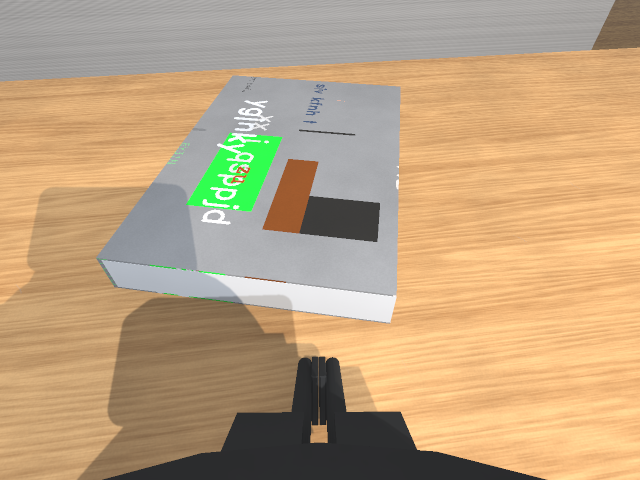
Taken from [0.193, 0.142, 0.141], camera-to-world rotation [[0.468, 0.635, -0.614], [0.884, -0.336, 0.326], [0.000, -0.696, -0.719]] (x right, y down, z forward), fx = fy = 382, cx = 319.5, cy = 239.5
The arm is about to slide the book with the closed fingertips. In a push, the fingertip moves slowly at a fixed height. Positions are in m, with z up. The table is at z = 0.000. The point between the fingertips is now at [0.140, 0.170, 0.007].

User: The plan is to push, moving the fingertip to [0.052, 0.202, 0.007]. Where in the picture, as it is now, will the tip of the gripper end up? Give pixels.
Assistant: [295, 208]

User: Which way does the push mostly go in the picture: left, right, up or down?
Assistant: up

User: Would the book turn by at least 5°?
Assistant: No

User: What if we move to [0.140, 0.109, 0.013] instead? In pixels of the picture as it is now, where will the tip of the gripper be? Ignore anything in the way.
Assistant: [138, 460]
